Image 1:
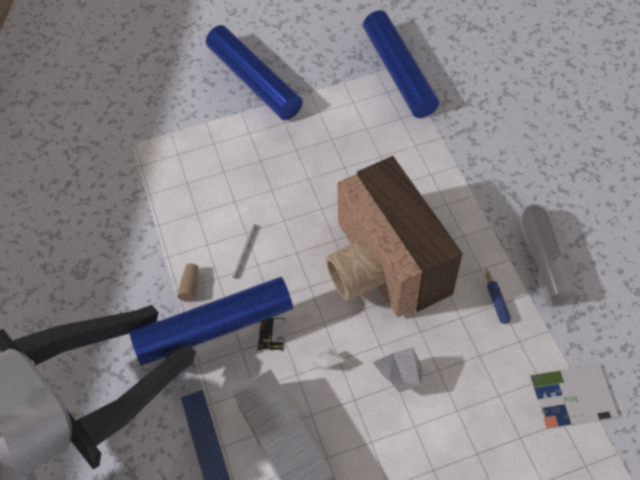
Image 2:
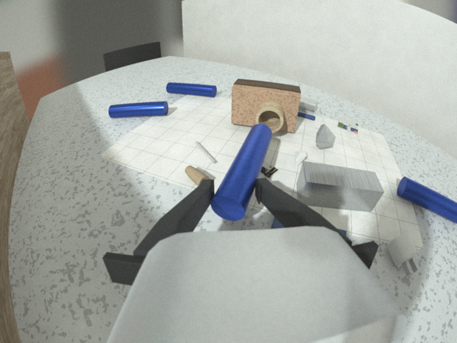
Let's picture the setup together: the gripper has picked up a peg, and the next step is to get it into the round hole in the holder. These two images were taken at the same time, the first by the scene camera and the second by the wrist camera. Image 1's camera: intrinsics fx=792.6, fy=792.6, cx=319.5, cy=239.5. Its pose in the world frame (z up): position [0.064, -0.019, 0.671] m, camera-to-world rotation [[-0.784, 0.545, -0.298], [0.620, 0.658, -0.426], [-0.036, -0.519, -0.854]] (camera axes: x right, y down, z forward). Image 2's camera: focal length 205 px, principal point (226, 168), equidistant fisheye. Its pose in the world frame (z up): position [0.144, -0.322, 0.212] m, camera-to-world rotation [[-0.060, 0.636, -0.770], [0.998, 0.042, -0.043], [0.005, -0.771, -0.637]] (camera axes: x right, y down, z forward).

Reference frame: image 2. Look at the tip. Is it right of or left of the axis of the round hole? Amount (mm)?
left, 7.5 mm
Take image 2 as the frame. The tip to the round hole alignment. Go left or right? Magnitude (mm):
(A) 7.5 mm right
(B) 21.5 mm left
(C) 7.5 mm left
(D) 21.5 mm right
A
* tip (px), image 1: (287, 292)
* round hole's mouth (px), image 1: (336, 278)
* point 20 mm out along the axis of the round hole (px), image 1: (315, 288)
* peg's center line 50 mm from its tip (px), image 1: (230, 313)
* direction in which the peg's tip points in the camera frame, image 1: [0.93, -0.33, 0.18]
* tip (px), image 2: (261, 133)
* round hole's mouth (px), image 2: (269, 120)
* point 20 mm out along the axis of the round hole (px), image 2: (268, 126)
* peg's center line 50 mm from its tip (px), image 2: (252, 154)
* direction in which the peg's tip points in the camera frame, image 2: [0.34, -0.59, 0.73]
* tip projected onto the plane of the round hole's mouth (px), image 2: (264, 120)
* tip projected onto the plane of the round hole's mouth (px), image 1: (332, 271)
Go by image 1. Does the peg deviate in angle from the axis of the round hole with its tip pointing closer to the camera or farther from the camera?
closer
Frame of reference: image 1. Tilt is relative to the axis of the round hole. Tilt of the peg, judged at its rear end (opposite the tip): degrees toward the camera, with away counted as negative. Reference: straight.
-2°
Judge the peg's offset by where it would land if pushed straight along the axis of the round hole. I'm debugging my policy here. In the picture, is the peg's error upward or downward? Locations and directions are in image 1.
Upward
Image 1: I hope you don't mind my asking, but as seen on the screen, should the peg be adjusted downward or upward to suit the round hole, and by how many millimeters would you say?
Downward, 6.7 mm
